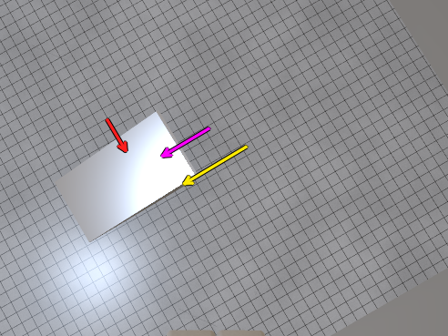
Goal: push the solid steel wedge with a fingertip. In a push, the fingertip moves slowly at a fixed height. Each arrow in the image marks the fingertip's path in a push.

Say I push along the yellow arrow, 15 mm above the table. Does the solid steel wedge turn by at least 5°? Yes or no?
Yes
